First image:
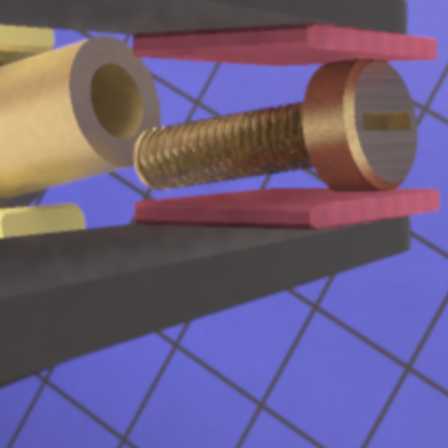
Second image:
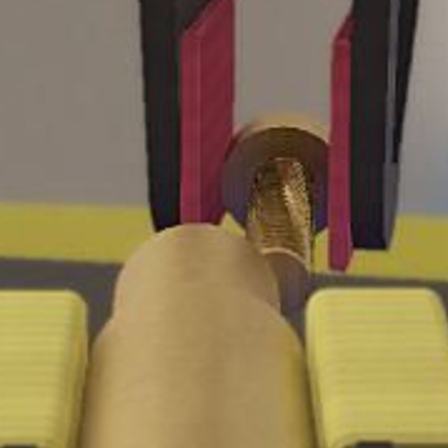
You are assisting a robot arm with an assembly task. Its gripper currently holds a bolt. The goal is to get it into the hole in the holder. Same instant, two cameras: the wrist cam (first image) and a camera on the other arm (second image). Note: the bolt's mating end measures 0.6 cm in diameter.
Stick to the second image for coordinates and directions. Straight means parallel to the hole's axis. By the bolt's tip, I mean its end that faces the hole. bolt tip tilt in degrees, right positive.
-4
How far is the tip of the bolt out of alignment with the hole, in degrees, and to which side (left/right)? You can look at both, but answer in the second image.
4 degrees, left
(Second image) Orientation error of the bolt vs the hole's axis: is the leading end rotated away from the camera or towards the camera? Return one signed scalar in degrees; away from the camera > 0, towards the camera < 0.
+3
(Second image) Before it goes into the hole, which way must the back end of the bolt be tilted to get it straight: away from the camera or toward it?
The back end must be tilted 3° away from the camera.
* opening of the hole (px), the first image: [117, 101]
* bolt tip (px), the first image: [153, 159]
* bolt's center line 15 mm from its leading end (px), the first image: [284, 138]
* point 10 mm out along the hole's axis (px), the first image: [201, 77]
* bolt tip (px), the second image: [276, 282]
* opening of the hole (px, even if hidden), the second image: [197, 300]
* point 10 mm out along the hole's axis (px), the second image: [197, 254]
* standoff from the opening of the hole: 3 mm
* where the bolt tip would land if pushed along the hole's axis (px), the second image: [278, 297]
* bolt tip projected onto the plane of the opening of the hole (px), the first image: [127, 166]
